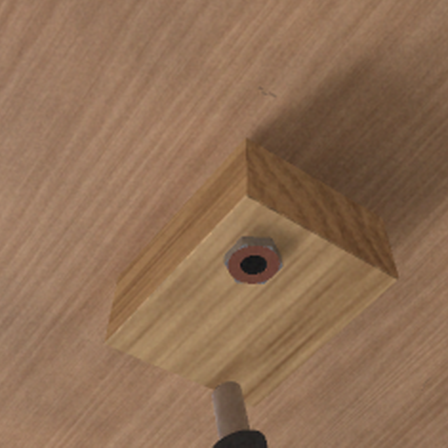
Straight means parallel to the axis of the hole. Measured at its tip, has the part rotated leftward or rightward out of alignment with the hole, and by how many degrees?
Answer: Leftward, 11°
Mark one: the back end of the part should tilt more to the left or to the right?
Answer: left
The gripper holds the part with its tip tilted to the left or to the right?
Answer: The tip is tilted to the left.
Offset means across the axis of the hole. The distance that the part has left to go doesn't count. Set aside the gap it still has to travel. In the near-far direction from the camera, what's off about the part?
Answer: It's too far from the camera.
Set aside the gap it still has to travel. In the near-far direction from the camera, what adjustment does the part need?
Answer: Move it nearer the camera.
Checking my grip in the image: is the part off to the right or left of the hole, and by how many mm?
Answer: Left, 5.6 mm
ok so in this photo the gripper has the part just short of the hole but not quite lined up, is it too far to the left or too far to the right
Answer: too far to the left
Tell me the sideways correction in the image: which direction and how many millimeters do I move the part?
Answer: Right, 5.6 mm
